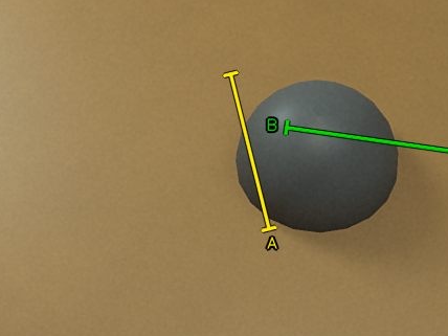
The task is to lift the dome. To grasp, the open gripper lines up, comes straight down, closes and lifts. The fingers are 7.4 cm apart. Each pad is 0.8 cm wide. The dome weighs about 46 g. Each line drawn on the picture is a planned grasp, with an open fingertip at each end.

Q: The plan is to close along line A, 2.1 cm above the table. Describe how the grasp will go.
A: A finger catches its edge, and pushes it aside.
